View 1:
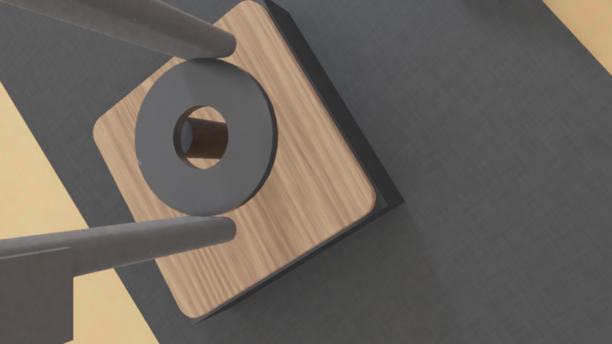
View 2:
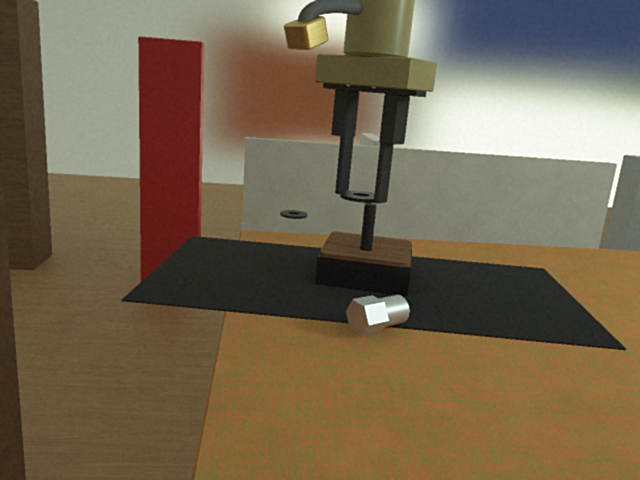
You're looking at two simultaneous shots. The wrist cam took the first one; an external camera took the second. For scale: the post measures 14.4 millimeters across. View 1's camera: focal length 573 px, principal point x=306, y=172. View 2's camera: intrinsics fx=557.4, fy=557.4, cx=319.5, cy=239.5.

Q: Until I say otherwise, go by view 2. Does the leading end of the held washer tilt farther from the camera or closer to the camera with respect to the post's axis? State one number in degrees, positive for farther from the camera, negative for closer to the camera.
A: 0

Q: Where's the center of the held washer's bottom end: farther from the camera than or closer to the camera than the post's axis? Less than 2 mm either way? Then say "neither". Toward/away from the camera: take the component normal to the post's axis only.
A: closer

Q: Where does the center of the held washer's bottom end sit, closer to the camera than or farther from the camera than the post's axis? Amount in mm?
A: closer, 13.8 mm
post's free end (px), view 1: x=174, y=136
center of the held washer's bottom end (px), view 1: x=207, y=138
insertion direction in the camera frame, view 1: [0.36, 0.00, 0.93]
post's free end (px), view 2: x=370, y=204
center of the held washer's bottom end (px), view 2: x=360, y=198
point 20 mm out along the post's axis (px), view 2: x=372, y=187
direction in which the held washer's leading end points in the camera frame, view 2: [-0.08, 0.96, 0.27]
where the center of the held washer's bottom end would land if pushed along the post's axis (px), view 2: x=360, y=205
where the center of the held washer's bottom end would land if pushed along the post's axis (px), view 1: x=221, y=139
